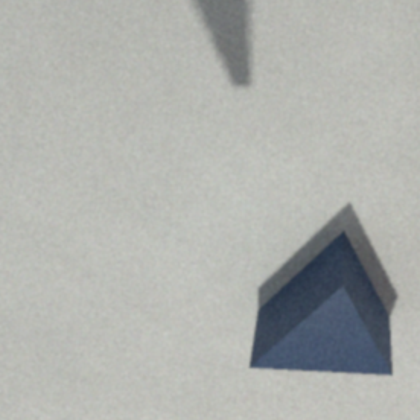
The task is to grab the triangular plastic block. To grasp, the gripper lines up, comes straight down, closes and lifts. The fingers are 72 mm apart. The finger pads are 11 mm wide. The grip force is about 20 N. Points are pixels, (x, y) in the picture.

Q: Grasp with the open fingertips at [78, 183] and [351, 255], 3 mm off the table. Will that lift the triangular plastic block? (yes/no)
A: no
